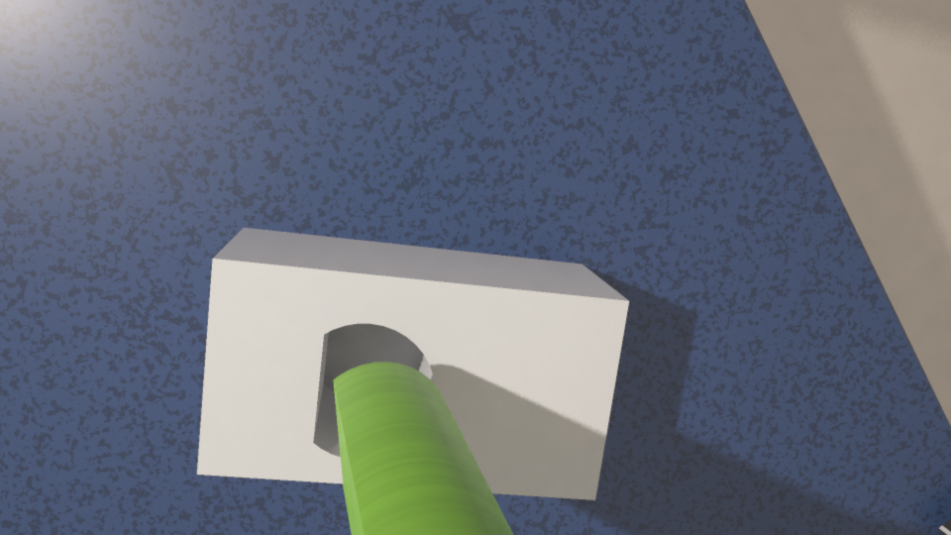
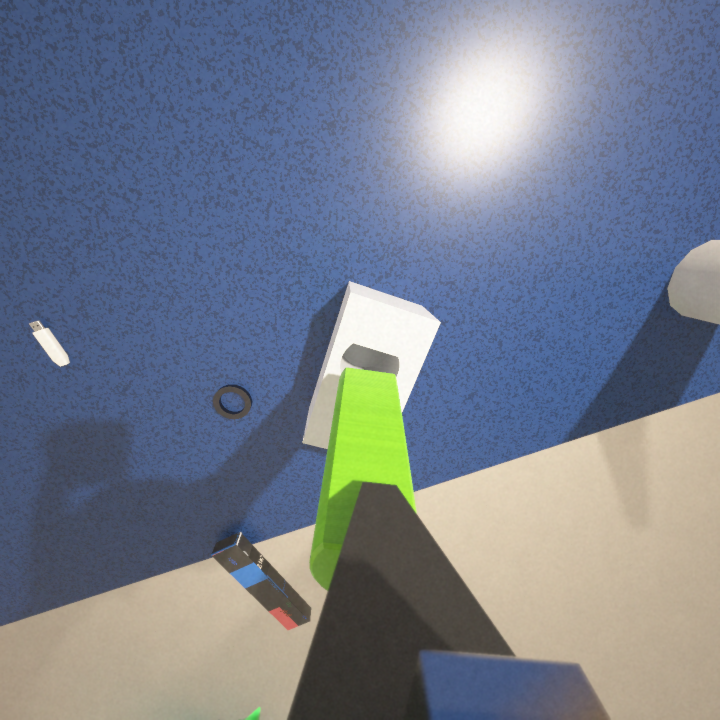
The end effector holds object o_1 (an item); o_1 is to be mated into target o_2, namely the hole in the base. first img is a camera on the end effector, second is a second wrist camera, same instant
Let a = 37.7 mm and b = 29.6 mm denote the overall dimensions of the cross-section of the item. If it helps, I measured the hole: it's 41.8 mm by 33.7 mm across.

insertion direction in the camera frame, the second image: [-0.06, -0.37, 0.93]
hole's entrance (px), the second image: (369, 366)
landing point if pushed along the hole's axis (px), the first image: (378, 399)
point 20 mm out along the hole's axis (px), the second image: (372, 378)

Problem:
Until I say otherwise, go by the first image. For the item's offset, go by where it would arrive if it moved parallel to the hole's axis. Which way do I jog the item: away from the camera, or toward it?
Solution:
toward

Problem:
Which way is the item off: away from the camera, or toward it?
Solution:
away
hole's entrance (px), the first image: (363, 392)
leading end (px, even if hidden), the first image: (378, 426)
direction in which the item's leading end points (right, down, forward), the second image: [0.01, -0.46, 0.89]
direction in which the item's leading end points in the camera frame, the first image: [-0.24, -0.25, 0.94]
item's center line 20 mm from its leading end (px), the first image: (389, 461)
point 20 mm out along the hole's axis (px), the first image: (362, 419)

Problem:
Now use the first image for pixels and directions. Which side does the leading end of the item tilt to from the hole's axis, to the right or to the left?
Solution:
left

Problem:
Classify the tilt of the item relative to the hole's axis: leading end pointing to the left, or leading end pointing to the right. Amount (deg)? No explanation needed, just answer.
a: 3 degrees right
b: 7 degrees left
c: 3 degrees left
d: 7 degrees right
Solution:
b
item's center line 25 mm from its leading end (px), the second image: (367, 406)

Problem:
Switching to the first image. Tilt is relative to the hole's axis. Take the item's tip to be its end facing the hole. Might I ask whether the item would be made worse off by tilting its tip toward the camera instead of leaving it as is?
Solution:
Yes

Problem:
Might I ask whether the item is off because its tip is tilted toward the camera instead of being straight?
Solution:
Yes
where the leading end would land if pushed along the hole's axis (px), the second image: (365, 371)

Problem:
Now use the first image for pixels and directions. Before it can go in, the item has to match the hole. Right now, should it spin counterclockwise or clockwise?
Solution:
clockwise

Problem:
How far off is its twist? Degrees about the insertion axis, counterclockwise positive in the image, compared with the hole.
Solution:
+10
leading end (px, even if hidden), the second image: (367, 384)

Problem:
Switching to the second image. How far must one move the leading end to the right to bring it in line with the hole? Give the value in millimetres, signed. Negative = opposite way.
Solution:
4
